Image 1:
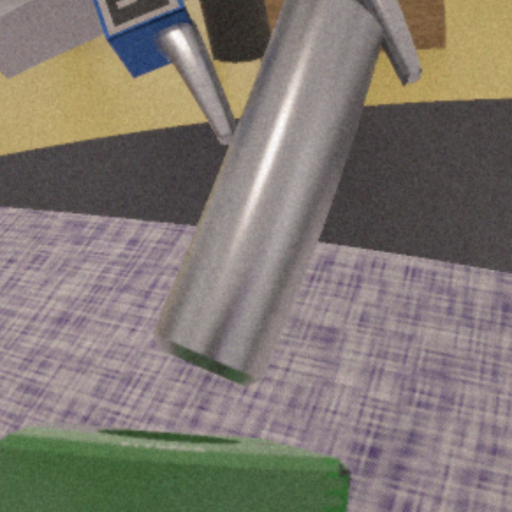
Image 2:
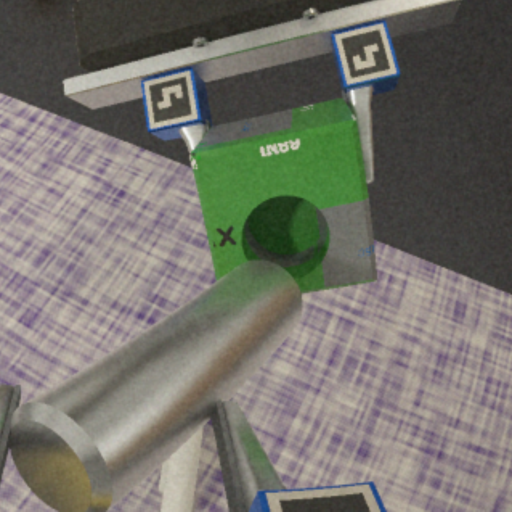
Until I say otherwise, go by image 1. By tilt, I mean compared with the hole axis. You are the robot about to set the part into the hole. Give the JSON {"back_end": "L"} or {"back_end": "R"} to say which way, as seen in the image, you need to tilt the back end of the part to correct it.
{"back_end": "L"}
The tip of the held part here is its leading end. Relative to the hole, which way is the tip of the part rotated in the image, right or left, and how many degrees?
Left, 19 degrees
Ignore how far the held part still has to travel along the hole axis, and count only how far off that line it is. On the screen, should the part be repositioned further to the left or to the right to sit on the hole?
It should be repositioned further to the left.
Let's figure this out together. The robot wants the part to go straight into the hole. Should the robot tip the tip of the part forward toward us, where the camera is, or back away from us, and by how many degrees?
Forward toward us, 5 degrees.
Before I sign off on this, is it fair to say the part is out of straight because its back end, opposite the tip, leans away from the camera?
No
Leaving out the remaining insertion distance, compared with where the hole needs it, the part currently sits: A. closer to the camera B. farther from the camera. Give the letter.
B
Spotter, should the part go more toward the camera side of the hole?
Yes
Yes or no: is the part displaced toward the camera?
No
